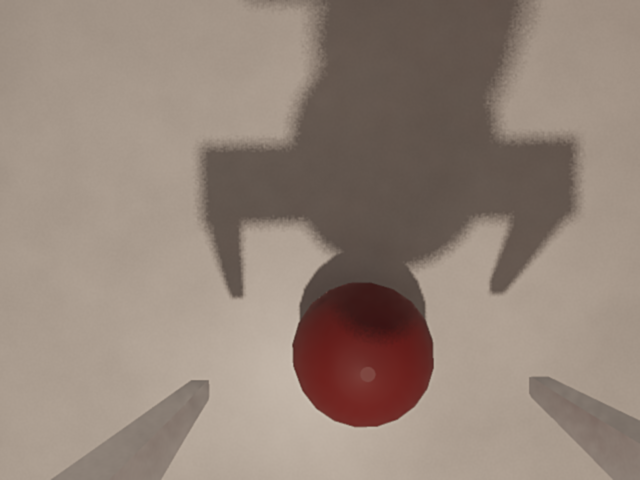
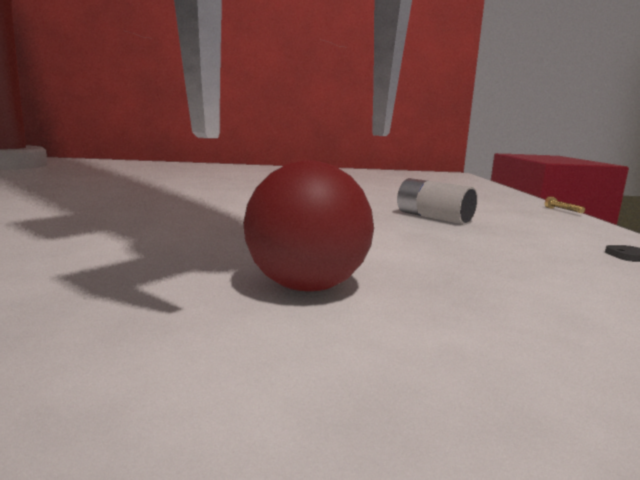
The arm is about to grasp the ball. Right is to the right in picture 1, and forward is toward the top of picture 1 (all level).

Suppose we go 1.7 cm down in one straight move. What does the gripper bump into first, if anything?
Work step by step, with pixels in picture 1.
Path of the gripper's tip: [368, 387] to [364, 369]
Height above the table: 6.0 cm to 4.3 cm
Nothing is in the way.
Answer: Nothing
